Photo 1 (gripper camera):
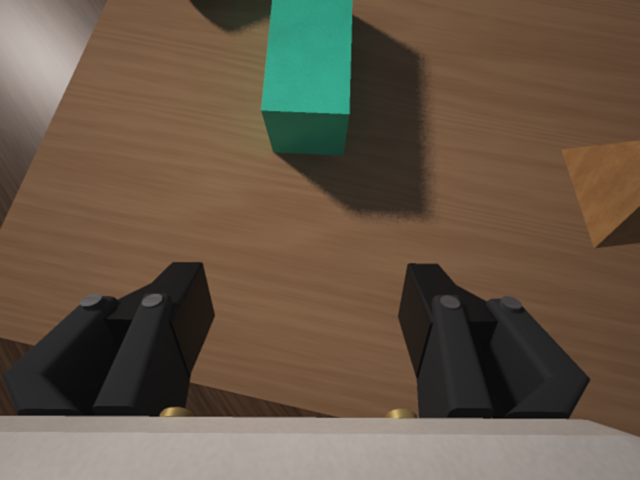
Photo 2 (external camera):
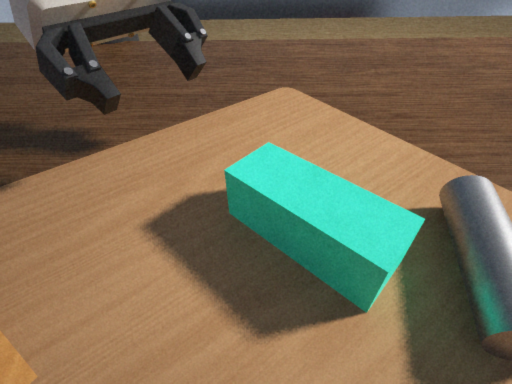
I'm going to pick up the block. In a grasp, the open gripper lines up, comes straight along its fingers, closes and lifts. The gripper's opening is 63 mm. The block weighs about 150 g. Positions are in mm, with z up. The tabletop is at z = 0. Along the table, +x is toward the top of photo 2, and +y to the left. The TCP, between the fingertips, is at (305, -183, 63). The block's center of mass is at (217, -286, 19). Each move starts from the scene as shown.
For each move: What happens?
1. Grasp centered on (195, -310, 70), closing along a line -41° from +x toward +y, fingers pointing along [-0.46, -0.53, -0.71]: The fingers miss it, and close on air.
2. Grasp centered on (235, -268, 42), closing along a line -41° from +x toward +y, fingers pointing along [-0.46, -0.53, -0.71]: It's held firmly, and lifts cleanly.
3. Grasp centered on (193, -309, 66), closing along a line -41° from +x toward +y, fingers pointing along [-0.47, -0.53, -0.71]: The fingers miss it, and close on air.
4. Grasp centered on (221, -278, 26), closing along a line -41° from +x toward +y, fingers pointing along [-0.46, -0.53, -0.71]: It's held firmly, and lifts cleanly.
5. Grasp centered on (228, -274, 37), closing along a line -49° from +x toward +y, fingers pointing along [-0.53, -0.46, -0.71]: It's held firmly, and lifts cleanly.
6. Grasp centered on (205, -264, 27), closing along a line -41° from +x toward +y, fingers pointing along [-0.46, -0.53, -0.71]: A finger hits the block on the way in.
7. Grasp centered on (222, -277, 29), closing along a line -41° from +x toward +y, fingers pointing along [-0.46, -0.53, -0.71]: It's held firmly, and lifts cleanly.
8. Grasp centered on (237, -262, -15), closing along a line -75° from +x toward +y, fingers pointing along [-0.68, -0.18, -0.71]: A finger hits the table on the way in.
